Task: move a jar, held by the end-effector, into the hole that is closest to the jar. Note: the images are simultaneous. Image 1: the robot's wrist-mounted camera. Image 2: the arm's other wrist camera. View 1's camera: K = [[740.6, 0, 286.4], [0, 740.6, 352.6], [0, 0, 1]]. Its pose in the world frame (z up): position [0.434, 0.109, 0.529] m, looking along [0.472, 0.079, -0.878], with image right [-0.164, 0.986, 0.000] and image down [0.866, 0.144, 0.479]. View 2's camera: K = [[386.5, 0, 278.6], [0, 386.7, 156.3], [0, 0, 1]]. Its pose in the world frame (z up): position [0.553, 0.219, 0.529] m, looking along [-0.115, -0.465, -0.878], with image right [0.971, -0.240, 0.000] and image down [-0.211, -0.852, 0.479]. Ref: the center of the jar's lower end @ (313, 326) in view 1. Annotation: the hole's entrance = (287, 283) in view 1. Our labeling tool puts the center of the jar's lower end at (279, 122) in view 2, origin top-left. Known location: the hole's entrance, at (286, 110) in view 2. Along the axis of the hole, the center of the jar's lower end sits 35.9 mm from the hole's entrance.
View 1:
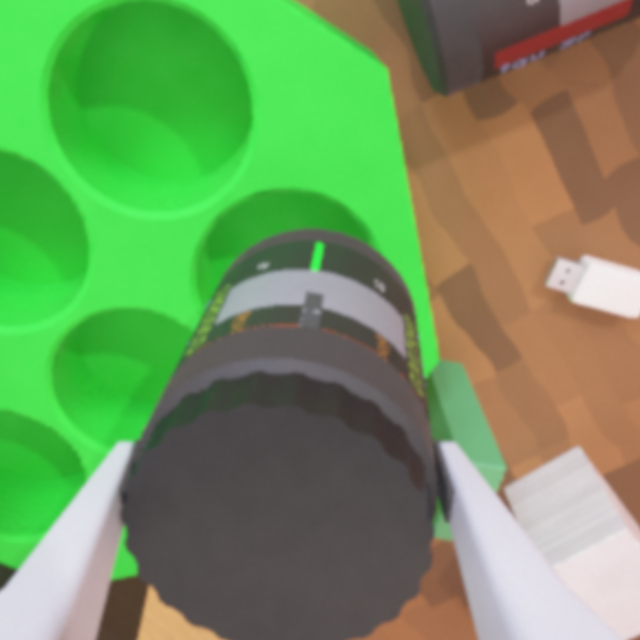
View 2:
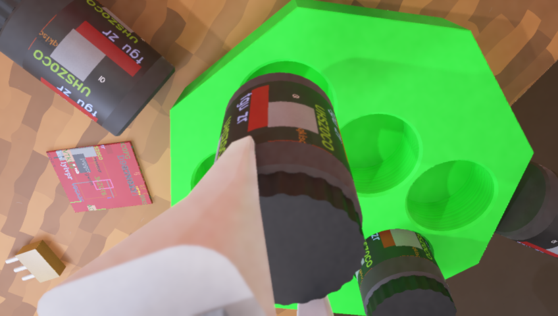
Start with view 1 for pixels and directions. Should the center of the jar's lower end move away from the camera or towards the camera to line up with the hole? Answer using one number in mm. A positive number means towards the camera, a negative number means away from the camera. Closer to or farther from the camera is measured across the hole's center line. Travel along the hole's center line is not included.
-1.0
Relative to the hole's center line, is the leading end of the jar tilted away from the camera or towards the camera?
away
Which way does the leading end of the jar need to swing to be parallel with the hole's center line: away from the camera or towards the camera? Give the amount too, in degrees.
2° towards
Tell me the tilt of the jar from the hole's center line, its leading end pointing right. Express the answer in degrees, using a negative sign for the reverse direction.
6
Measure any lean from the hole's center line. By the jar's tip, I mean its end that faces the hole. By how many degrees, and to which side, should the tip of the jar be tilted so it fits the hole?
6° to the left
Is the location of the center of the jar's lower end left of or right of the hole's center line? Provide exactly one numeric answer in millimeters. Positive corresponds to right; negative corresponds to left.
7.8
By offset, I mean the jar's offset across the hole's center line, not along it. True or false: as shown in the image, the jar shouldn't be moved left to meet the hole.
False
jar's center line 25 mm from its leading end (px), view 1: (306, 364)
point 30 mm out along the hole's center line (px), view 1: (287, 321)
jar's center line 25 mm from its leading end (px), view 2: (280, 147)
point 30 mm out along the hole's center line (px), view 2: (286, 129)
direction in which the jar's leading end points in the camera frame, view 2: [-0.01, -0.57, 0.82]
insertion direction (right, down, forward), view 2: [0.00, -0.48, 0.88]
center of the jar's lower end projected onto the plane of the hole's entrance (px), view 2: (279, 100)
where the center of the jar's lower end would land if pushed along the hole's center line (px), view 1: (309, 280)
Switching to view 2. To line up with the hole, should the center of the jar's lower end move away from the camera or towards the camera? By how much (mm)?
6.7 mm away
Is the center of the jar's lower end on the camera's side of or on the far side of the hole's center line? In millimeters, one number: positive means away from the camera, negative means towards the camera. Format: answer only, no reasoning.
-6.7
